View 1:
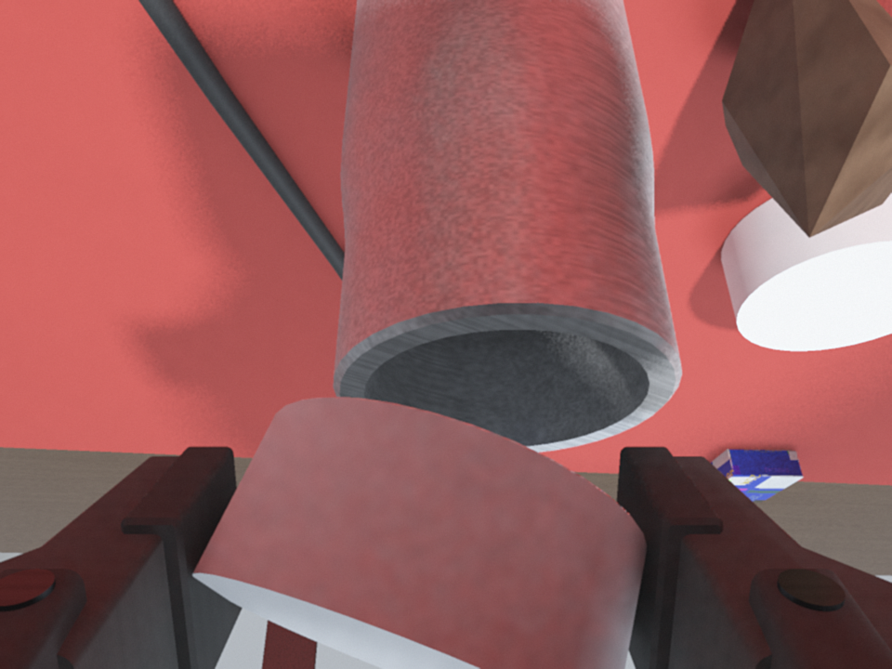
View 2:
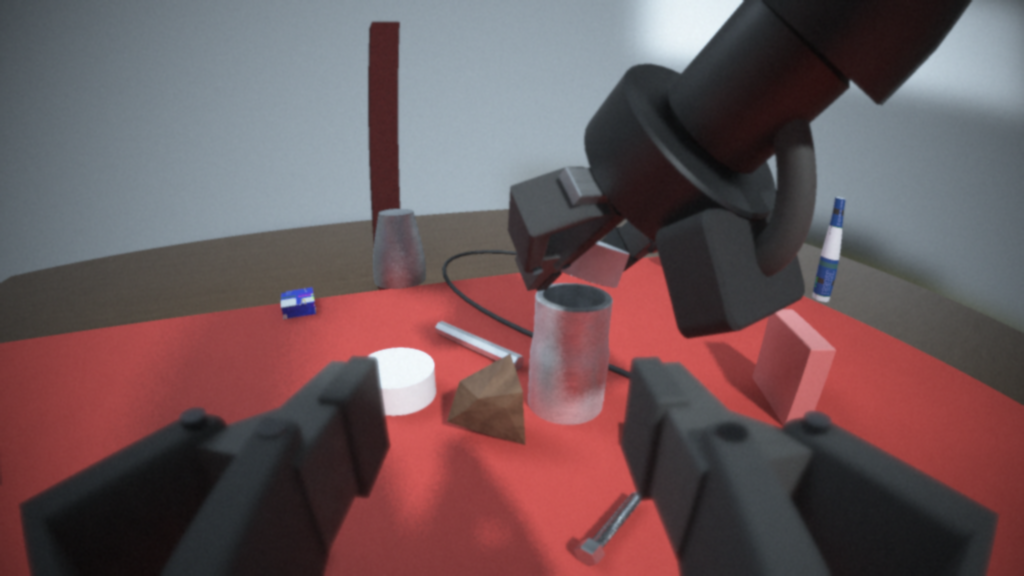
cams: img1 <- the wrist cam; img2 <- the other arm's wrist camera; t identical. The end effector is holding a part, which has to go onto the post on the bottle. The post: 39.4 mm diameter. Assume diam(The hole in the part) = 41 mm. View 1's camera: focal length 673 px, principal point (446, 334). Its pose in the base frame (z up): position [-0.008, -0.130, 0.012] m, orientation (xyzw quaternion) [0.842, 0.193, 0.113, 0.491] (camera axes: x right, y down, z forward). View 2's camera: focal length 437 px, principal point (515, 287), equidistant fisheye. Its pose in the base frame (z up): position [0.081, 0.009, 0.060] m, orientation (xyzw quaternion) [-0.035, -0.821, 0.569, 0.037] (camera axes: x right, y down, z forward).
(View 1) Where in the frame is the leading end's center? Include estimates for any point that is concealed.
(450, 496)
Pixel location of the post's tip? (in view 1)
(504, 399)
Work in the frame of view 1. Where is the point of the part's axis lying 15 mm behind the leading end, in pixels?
(405, 628)
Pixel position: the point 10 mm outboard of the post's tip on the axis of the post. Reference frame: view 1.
(508, 484)
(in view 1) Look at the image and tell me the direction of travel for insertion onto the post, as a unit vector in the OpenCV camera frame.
[0.00, -0.87, 0.49]
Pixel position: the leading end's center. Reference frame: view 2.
(577, 272)
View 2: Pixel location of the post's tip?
(574, 295)
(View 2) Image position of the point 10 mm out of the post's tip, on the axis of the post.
(575, 276)
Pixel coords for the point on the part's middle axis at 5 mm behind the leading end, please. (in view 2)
(580, 263)
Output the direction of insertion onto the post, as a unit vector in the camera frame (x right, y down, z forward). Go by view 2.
[-0.02, 0.94, 0.35]
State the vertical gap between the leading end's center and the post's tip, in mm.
9.4 mm
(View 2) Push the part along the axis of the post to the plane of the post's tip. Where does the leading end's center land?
(576, 289)
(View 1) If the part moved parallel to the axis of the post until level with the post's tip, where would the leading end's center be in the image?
(450, 420)
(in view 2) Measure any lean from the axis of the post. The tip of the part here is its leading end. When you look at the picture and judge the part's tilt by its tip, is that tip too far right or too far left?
The tip is too far left.
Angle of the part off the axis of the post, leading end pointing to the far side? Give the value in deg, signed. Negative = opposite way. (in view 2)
-11
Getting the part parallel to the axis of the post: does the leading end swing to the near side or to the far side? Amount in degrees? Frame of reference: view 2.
Far side, 11°
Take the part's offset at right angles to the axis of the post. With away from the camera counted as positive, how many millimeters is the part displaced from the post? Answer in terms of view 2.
8.9 mm
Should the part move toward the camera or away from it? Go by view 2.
toward
